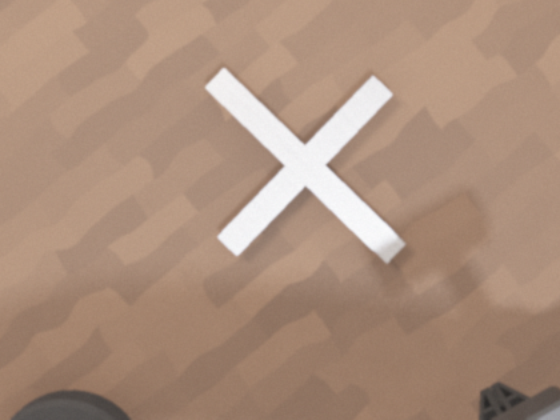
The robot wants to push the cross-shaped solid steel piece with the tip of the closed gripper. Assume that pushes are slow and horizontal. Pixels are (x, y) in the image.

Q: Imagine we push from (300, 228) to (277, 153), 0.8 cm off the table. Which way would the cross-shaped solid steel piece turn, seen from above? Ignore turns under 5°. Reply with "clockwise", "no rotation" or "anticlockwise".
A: clockwise
